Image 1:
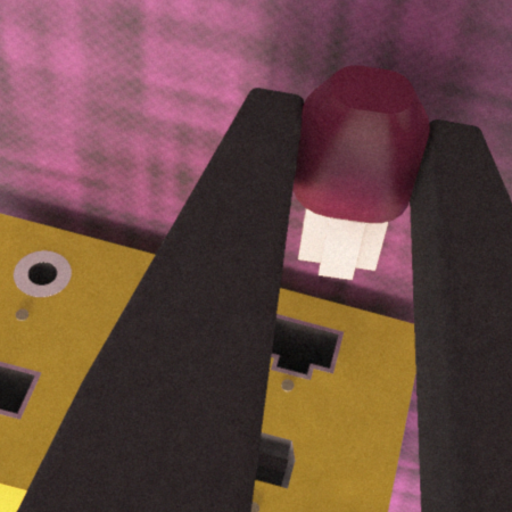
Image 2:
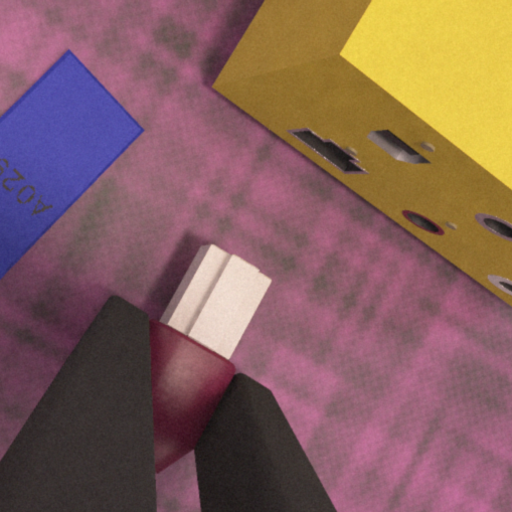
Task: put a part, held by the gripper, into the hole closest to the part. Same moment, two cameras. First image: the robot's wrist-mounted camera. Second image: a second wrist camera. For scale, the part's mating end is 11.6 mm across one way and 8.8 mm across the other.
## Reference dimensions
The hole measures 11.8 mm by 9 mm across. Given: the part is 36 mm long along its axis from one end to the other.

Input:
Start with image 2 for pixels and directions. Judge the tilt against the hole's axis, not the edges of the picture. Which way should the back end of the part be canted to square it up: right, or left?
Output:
It should be canted left.
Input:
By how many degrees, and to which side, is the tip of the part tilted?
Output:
2.2° to the left
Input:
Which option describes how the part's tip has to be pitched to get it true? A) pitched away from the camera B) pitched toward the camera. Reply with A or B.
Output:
B
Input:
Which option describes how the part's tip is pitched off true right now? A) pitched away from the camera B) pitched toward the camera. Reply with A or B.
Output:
A
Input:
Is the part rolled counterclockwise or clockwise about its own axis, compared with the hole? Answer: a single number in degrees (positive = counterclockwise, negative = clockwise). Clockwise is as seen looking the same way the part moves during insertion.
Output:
7.3
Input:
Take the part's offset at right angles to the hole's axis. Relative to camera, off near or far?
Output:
Far
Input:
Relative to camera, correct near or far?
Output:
Near
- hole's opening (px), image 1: (299, 342)
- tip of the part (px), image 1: (338, 247)
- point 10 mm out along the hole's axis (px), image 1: (307, 309)
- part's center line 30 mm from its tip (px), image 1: (366, 120)
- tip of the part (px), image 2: (236, 261)
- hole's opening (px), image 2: (327, 151)
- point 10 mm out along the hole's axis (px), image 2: (296, 203)
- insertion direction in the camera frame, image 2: [0.52, -0.85, 0.09]
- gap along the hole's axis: 22.8 mm
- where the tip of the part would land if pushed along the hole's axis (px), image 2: (306, 144)
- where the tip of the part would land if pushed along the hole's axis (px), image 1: (317, 326)
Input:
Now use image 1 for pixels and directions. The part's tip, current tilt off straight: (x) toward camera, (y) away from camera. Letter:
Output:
y
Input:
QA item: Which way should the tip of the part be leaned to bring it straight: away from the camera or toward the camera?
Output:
The tip should be leaned 2.2° toward the camera.
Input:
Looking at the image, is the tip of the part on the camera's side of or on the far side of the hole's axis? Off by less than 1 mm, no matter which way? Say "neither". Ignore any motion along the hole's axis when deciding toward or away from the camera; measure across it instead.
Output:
far side
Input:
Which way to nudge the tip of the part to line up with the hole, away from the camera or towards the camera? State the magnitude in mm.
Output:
towards, 3.8 mm
